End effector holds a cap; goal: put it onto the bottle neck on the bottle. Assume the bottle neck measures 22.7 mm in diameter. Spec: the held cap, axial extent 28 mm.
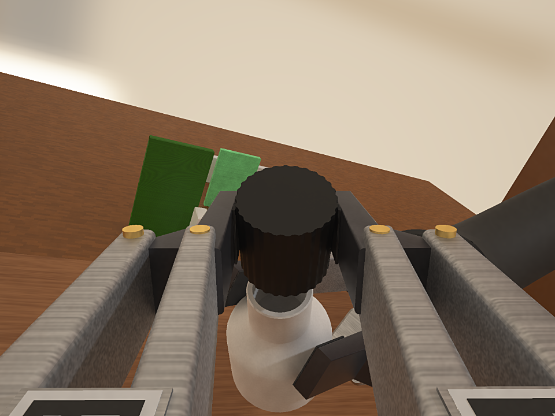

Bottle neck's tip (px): [279, 288]
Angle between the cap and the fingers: 64.1°
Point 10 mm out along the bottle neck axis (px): [279, 270]
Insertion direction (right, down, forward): [0.00, 0.73, 0.69]
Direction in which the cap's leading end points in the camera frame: [0.00, 0.71, 0.70]
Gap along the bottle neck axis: 8.7 mm
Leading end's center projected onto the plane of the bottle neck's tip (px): [284, 275]
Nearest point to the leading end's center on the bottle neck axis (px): [279, 272]

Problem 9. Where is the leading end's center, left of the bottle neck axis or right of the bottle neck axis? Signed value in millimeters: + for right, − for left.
1.6

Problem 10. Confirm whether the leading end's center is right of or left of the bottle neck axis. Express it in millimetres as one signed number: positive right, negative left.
1.6

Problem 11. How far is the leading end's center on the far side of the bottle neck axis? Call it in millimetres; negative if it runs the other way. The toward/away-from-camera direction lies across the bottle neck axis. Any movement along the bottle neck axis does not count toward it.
5.6

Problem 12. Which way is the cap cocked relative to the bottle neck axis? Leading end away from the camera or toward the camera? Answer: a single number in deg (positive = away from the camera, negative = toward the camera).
1.4
